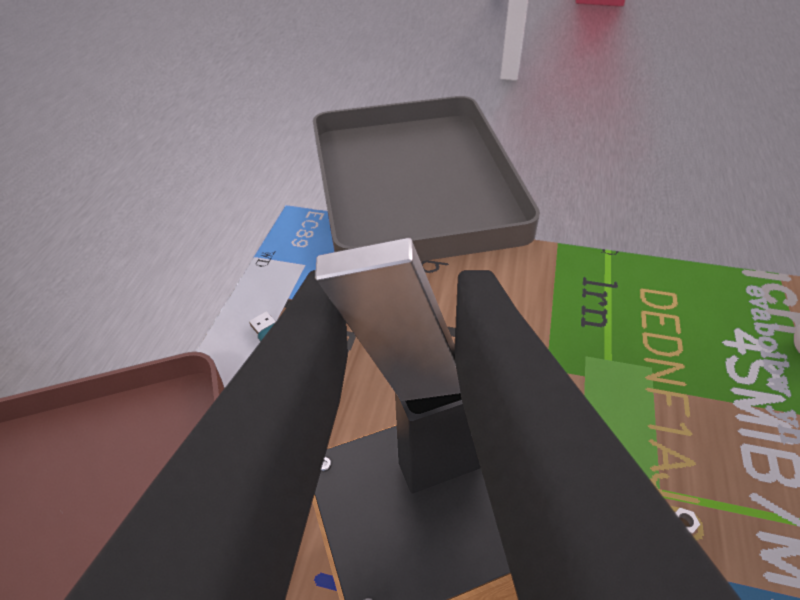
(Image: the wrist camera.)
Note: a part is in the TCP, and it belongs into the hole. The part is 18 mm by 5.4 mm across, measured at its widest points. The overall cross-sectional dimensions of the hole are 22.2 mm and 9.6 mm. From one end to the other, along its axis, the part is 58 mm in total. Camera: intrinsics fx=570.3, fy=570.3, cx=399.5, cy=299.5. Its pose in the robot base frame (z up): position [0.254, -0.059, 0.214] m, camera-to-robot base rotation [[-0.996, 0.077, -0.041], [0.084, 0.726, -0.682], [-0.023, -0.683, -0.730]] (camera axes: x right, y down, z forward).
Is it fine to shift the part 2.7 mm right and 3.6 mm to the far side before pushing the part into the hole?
No. Swing the part's tail end 13 deg right and 11 deg to the far side, pivoting on its bottom. Roll it 21 deg counterclockwise, as seen from its tail end. Then make that move, and guide it straight in.

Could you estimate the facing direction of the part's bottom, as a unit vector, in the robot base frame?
[-0.26, -0.15, -0.95]

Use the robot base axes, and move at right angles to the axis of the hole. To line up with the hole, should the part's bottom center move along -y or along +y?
-y

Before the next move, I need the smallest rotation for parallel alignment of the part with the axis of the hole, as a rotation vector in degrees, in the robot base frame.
[8, -15, 0]

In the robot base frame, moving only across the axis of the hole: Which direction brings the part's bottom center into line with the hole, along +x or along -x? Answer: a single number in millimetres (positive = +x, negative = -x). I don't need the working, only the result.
-3.3
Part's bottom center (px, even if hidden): [433, 387]
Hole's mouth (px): [443, 389]
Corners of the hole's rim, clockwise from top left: [399, 388], [473, 363], [488, 390], [412, 416]
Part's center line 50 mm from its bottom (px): [375, 280]
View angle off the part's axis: 27 deg
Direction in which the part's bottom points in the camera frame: [0.27, 0.53, 0.81]

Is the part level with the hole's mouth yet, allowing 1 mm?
No
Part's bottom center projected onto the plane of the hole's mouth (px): [433, 400]
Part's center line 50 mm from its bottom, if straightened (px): [438, 241]
